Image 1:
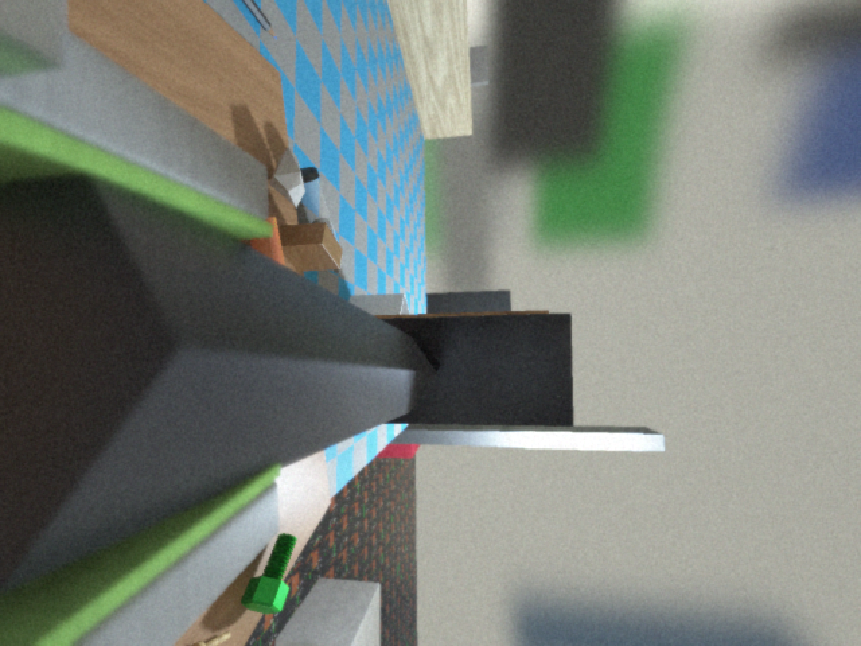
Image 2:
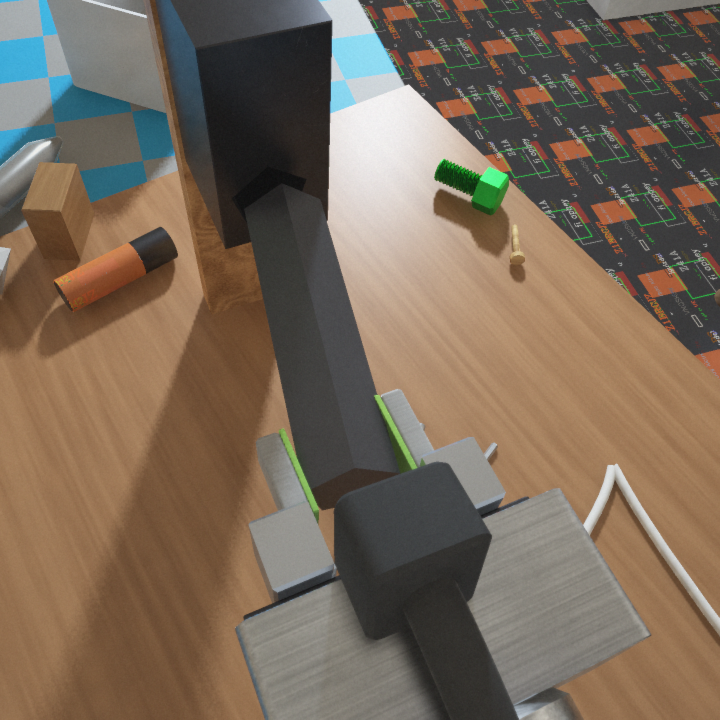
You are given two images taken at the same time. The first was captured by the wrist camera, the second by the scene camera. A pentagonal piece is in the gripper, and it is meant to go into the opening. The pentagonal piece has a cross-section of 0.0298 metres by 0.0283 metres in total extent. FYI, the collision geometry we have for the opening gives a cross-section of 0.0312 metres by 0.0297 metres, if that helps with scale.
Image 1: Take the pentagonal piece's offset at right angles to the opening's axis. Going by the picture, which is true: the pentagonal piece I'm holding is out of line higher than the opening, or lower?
lower

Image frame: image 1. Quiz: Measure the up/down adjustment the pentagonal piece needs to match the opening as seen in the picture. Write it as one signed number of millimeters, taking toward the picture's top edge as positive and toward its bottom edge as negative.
+1.7 mm

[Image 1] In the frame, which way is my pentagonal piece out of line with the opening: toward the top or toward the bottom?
bottom

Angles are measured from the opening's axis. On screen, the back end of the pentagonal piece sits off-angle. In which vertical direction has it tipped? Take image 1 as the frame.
Up

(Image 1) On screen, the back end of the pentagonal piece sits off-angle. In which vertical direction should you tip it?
Down

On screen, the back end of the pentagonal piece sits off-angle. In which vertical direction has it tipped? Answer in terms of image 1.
Up
